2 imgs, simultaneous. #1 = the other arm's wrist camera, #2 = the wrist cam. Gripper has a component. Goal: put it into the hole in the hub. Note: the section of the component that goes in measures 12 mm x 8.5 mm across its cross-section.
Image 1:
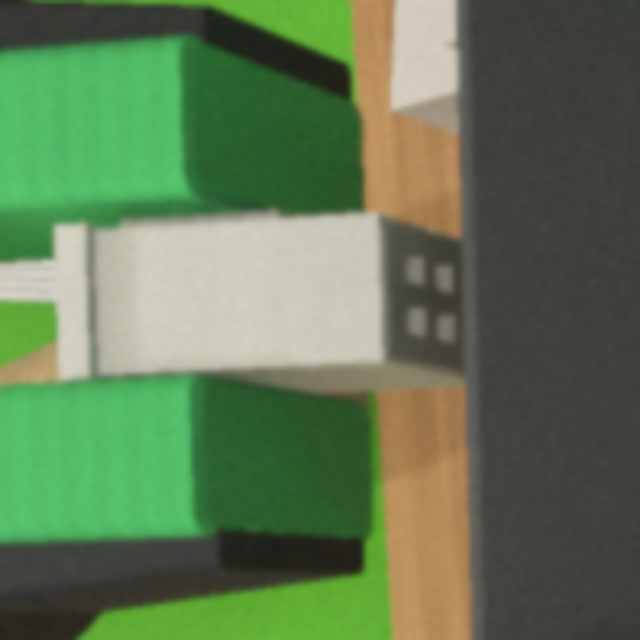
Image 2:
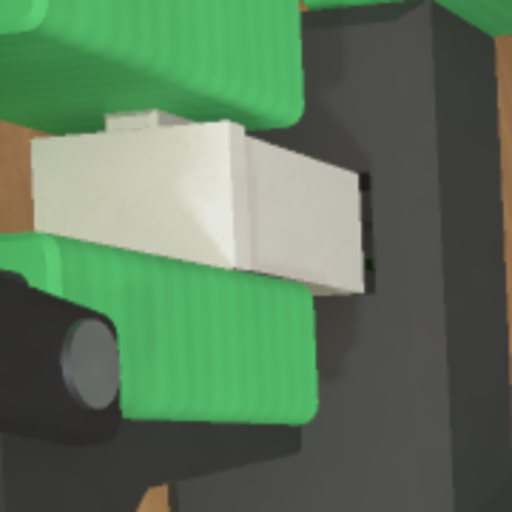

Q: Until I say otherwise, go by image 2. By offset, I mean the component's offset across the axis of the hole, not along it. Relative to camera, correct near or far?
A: Far
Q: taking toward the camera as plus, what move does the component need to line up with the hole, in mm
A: -2.1 mm
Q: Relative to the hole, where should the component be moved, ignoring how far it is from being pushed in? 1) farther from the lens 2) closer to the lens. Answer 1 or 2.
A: 1
